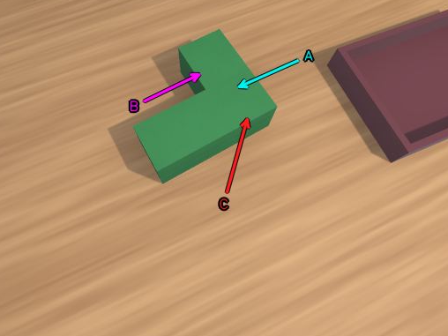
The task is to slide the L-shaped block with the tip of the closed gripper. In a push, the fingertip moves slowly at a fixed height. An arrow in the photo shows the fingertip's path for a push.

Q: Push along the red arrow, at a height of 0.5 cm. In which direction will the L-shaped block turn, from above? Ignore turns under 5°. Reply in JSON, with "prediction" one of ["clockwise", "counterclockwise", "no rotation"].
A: {"prediction": "counterclockwise"}
